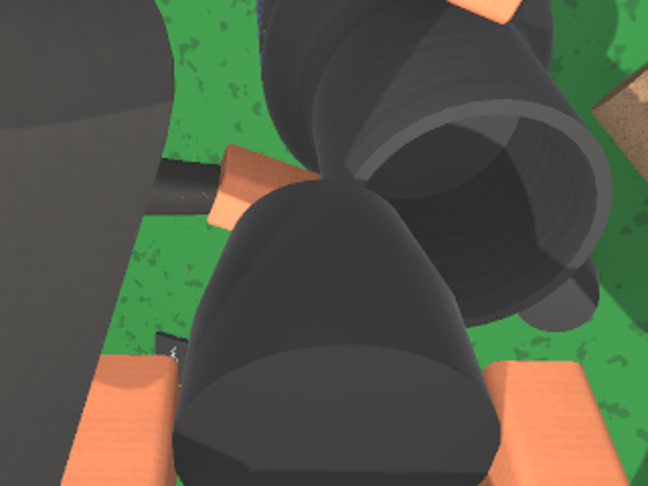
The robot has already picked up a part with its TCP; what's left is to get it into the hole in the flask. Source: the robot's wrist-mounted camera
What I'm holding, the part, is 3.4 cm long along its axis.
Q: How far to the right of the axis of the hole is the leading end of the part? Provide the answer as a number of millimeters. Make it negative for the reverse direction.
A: -20.5

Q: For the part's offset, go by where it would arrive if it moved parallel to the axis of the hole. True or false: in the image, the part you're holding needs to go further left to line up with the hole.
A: False

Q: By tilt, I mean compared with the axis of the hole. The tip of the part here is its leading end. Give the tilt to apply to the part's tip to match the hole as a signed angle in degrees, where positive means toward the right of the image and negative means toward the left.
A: -2°

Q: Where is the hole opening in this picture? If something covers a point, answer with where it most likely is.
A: [468, 229]

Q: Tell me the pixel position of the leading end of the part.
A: [316, 256]

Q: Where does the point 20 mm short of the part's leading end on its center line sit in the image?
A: [325, 363]

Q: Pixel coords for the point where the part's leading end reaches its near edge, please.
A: [290, 184]

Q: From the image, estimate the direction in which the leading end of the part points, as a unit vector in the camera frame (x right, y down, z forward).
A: [0.02, -0.73, 0.68]

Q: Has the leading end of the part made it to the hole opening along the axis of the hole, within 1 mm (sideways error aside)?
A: Yes

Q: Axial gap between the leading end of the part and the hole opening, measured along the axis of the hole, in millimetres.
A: 1.0 mm

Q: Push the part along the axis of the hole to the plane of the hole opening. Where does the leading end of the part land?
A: [316, 252]

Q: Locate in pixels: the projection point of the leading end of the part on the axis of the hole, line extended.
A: [470, 233]
